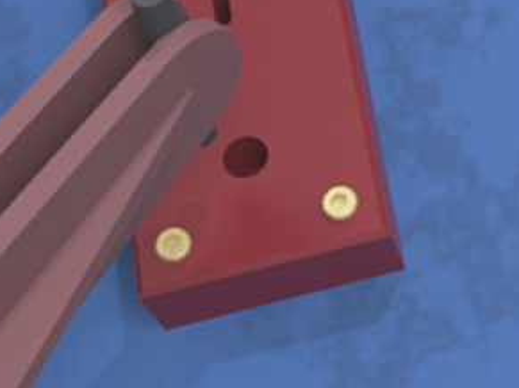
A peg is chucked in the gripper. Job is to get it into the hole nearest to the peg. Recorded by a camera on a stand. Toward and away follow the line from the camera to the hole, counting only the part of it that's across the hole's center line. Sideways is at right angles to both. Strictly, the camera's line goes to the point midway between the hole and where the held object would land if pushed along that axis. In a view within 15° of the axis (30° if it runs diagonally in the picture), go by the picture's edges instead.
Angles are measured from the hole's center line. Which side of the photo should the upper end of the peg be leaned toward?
The left.
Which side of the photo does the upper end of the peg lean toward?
The right.
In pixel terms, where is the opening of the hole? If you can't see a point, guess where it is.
(245, 157)
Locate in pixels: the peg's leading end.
(199, 132)
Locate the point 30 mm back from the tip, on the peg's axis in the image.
(158, 17)
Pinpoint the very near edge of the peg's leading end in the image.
(207, 145)
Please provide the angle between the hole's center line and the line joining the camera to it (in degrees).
27°
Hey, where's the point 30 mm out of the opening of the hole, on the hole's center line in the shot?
(188, 58)
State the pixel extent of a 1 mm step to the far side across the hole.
6.8
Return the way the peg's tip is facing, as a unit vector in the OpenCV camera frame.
[-0.06, 0.52, 0.85]
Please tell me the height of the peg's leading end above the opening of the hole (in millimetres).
12.3 mm
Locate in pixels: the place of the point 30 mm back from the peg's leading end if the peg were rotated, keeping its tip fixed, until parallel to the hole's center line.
(134, 24)
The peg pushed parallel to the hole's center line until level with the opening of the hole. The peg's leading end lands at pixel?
(222, 169)
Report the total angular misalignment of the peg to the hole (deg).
5°
